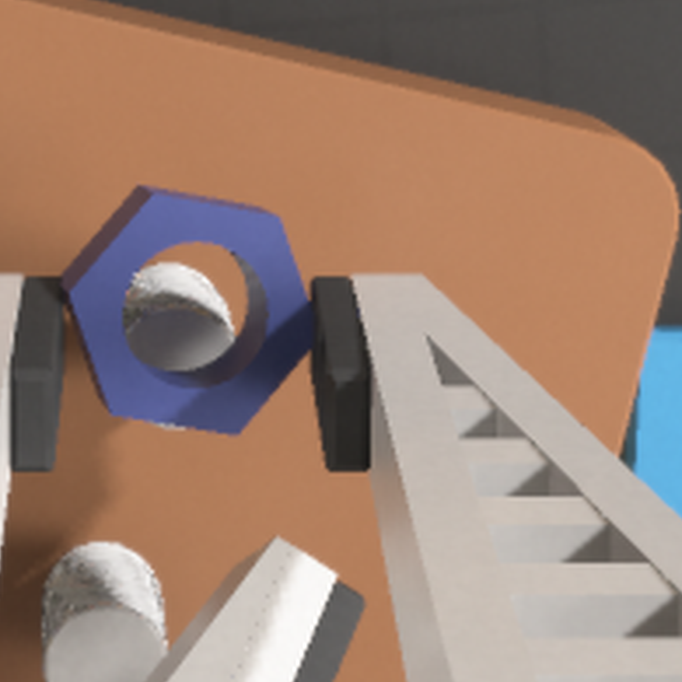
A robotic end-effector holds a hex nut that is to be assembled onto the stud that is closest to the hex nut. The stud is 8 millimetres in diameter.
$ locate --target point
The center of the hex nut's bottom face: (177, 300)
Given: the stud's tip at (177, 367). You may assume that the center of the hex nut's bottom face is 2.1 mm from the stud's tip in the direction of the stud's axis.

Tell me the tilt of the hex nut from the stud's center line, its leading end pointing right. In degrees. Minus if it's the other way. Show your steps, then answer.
Leading end at (177, 300)
10 mm back along its center line: (204, 323)
If it were straight, that would be at (185, 336)
The difference has a component of 19.1 px right
At about 17.94 px/mm, that's 19.1 / 17.94 = 1.1 mm
Its rear end leans asin(1.1 / 10) = 6° that way, so its leading end points left
Final answer: -6
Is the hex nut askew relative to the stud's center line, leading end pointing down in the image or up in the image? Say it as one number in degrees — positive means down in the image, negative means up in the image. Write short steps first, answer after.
Leading end at (177, 300)
10 mm back along its center line: (204, 323)
If it were straight, that would be at (185, 336)
The difference has a component of 12.9 px up in the image
At about 17.62 px/mm, that's 12.9 / 17.62 = 0.7 mm
Its rear end leans asin(0.7 / 10) = 4° that way, so its leading end points down in the image
Final answer: 4
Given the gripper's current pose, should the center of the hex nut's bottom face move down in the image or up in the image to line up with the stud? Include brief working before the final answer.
Leading end at (177, 300), stud at (177, 367)
Gap along the axis ≈ 2.1 mm
Pushed straight on, it lands at (176, 293)
Its miss has a component of 74.2 px up in the image
Scale that way ≈ 16.25 px/mm
Offset = 74.2 / 16.25 = 4.6 mm
Final answer: down
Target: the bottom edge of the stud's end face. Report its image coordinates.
(177, 429)
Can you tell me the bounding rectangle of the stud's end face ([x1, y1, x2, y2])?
[114, 306, 240, 429]
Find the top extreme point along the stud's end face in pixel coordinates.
(177, 305)
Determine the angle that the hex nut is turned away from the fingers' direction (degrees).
14 deg
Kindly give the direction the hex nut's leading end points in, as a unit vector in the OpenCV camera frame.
[-0.14, -0.06, 0.99]
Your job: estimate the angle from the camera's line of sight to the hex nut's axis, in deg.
11 deg
